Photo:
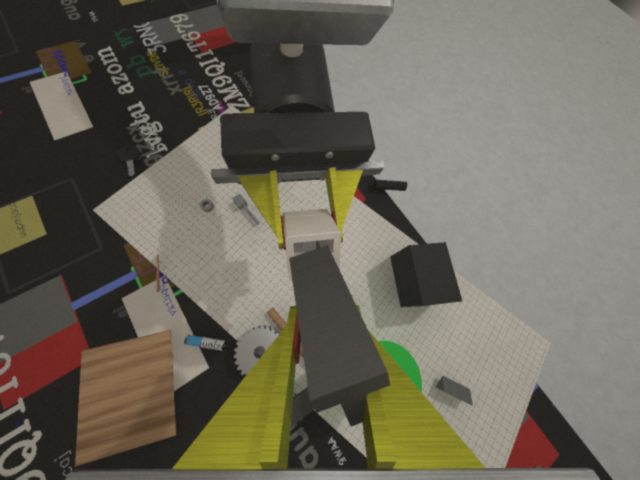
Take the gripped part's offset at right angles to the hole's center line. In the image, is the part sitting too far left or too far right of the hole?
Left
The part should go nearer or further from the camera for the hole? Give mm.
Further, 5.2 mm.
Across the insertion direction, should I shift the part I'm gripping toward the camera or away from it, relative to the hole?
I should shift it away from the camera.
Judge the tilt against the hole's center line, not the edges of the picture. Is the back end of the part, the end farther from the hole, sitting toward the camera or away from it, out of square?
Toward the camera
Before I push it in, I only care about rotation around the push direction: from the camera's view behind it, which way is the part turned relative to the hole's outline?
Counterclockwise
